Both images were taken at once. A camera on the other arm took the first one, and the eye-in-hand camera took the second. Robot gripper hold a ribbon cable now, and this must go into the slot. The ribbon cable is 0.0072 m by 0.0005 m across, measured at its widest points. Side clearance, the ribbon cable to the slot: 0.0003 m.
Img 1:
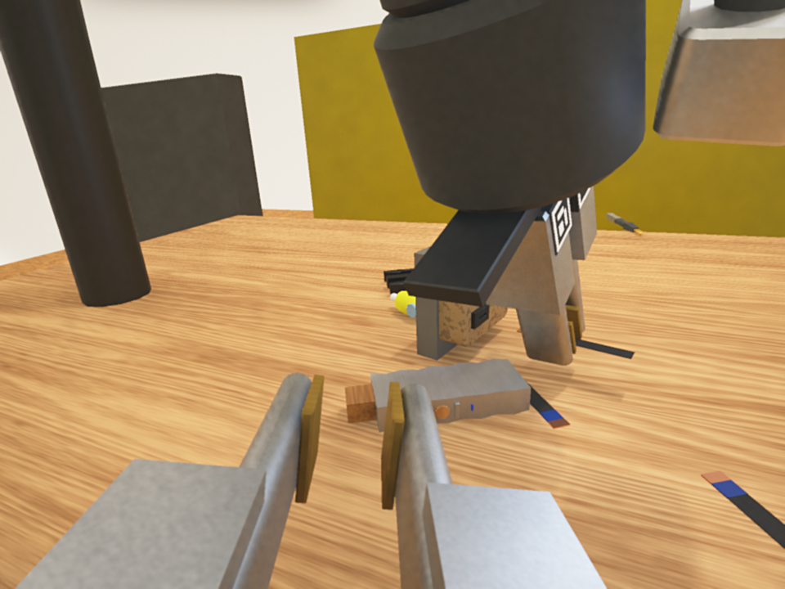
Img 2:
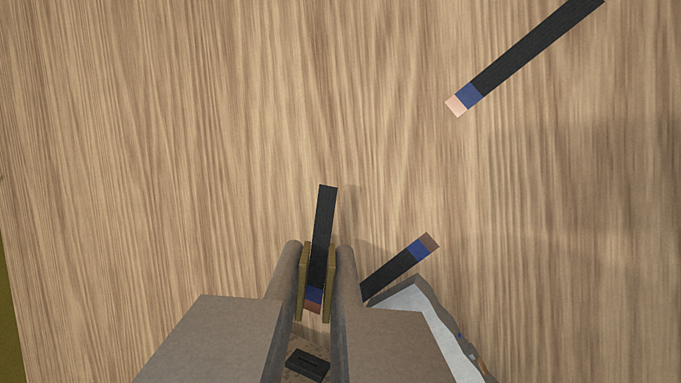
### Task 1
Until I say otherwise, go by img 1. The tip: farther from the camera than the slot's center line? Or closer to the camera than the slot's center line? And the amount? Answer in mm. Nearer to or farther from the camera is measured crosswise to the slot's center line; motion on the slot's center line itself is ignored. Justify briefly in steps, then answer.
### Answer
Img 1: tip at [519, 328], slot at [482, 316]
Img 2: tip at [311, 311], slot at [308, 361]
Let g be the gap along the axis, d the offset away from img 1's camera, and s the offset downward in img 1
s ≈ 1.8 mm
In img 1 it looks 17.9 mm out along the axis: 0.92 g + 0.4 d = 17.9
In img 2 it looks -1.3 mm across the axis (right is positive): -0.66 d + 0.75 s = -1.3
Solving: g = 17.7 mm, d = 4.0 mm
Final answer: 4.0 mm farther
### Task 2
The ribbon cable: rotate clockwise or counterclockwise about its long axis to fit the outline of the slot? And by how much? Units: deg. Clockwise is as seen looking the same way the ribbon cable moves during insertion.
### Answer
1 degree counterclockwise
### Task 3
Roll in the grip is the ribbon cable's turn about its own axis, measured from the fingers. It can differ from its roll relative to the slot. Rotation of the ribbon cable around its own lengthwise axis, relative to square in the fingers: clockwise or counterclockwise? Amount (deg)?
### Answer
25 degrees clockwise
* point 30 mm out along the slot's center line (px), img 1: [543, 330]
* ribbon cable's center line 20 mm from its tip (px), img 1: [562, 338]
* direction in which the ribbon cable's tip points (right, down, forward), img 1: [-0.79, -0.19, 0.58]
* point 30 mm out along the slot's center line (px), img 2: [318, 287]
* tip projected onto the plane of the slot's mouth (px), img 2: [306, 352]
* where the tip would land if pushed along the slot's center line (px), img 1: [485, 320]
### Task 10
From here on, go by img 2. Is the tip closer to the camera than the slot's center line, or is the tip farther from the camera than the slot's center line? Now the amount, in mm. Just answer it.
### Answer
4.3 mm farther
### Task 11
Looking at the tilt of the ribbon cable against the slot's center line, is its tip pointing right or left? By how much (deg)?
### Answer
0 degrees
